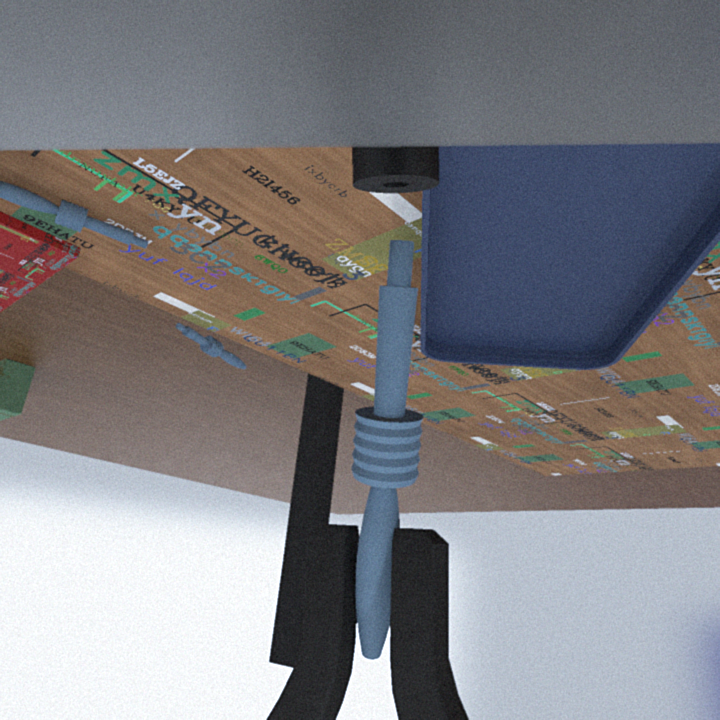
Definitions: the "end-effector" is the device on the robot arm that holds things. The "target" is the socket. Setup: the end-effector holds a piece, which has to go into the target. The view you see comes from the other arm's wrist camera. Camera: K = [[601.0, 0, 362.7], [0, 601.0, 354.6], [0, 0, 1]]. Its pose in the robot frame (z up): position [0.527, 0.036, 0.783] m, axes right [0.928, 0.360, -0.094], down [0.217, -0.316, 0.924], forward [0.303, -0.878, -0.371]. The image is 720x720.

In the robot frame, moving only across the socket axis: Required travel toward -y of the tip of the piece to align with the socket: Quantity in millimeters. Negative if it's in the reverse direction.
+5.3
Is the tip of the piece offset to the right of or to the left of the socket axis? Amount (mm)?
Right, 0.9 mm
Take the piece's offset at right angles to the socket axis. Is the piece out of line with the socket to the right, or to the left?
right
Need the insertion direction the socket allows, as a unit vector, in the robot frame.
[-0.25, 0.37, -0.89]
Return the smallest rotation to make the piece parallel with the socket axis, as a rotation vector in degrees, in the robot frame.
[-5, 3, 2]
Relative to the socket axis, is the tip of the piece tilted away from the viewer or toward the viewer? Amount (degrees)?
Toward, 3°
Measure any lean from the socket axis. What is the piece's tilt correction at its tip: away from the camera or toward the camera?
The tip needs 3° away from the camera.
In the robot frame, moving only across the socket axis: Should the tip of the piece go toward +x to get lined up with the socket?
Yes
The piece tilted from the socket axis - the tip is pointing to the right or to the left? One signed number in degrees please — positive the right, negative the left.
+5
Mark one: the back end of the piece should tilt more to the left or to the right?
right
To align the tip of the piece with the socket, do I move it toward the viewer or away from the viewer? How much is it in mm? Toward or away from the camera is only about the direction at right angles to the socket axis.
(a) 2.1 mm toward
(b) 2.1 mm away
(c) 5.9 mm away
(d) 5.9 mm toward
c
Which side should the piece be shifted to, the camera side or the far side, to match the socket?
The far side, 5.9 mm.
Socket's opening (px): (395, 184)
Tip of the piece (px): (402, 240)
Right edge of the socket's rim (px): (408, 184)
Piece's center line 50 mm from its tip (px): (378, 557)
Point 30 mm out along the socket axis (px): (397, 373)
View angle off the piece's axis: 87°
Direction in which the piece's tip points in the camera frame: [0.07, -0.99, -0.13]
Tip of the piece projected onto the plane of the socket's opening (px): (401, 176)
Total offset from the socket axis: 6.0 mm
